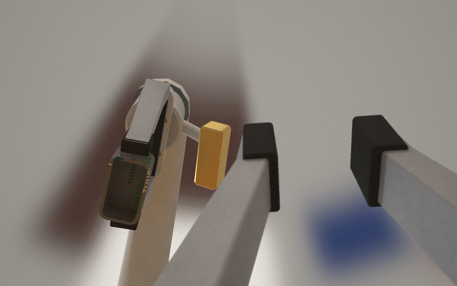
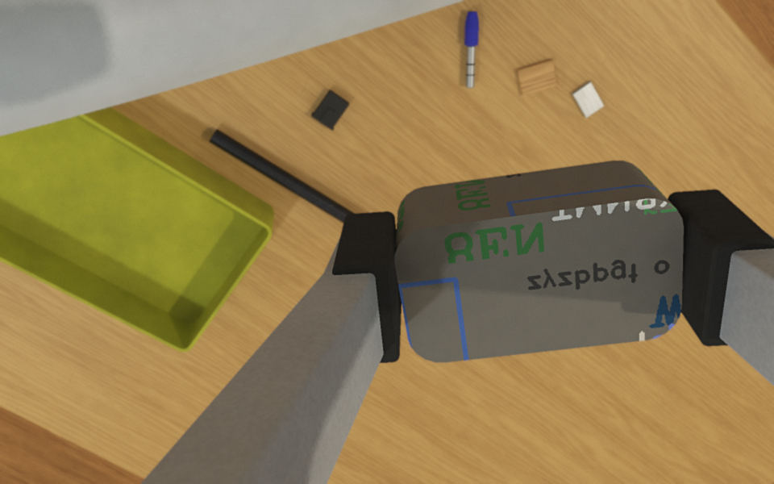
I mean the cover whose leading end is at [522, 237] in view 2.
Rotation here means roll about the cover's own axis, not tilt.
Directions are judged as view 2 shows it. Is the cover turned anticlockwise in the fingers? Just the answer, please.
yes

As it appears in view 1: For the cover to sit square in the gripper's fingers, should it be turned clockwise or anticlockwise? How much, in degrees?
4° anticlockwise

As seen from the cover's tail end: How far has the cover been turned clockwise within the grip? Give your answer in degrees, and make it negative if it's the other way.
-4

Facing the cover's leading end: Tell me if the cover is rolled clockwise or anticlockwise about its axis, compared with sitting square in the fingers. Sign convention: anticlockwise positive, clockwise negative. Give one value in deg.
-4
